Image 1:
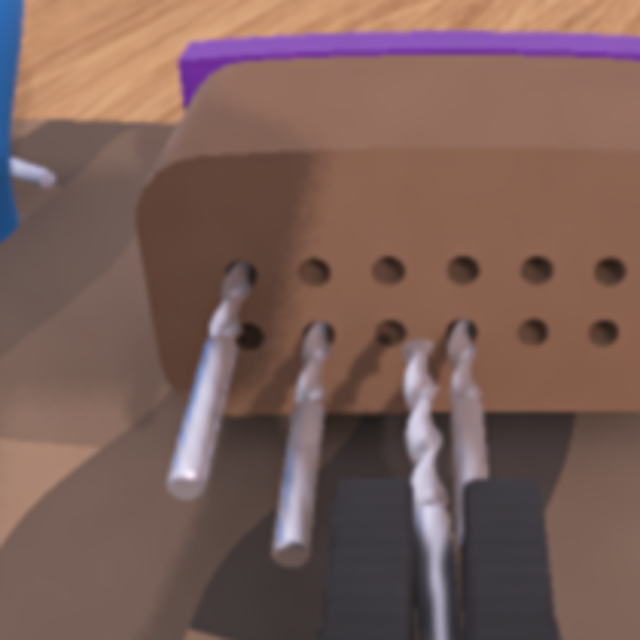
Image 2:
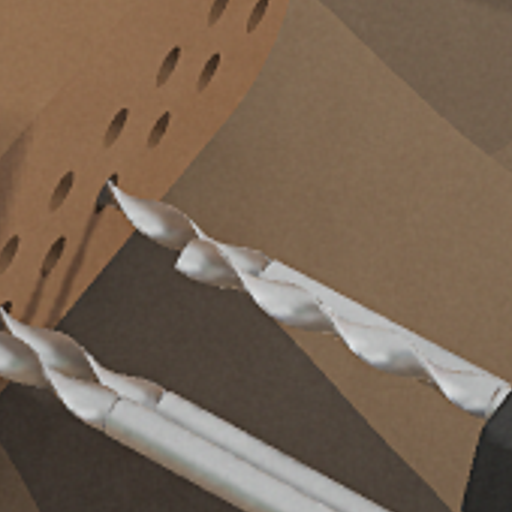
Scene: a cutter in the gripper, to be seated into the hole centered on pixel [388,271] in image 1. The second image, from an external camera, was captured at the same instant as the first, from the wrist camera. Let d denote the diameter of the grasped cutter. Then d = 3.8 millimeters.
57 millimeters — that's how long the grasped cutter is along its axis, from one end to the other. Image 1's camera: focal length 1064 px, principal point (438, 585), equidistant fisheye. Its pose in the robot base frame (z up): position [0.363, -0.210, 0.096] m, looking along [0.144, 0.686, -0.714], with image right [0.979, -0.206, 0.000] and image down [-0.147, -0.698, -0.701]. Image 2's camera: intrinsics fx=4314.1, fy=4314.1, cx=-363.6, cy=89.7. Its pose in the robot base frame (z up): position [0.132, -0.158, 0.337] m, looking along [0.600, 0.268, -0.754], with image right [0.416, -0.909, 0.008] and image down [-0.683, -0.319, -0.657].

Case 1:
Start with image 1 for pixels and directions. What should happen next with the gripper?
Swing the cutter's rear end 2 deg to the left, pivoting on its leading end. Move the cutter 0.39 cm to the left and 0.41 cm toward the viewer. Then guide it straight in.
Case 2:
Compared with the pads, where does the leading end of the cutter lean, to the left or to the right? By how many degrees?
3 deg left
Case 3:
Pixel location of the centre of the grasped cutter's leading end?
(417, 346)
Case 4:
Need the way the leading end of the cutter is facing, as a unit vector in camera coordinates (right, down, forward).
[-0.06, -0.71, 0.70]
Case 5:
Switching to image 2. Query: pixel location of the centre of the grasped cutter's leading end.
(185, 252)
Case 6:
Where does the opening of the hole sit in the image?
(61, 191)
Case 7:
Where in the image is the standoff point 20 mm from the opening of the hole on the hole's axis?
(248, 290)
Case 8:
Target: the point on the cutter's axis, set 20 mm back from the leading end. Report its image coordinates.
(378, 346)
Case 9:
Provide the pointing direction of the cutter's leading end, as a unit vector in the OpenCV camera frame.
[-0.84, -0.42, 0.35]
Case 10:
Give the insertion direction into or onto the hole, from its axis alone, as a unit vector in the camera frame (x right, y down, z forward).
[-0.81, -0.44, 0.38]
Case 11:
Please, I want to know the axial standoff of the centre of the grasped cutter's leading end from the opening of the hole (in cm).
1.17
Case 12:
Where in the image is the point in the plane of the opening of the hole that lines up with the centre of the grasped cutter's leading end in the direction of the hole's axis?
(78, 196)
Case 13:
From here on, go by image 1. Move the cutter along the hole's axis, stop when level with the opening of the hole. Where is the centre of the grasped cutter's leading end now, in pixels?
(417, 298)
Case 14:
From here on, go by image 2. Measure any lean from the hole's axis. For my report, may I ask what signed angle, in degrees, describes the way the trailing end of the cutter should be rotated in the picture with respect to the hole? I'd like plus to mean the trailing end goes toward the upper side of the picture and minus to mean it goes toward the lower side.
-2°
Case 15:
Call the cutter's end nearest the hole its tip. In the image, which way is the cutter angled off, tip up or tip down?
Tip down
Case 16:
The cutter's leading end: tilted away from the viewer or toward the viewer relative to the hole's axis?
toward
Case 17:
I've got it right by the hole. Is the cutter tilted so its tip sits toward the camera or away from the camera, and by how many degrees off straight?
Tip toward the camera, 2°
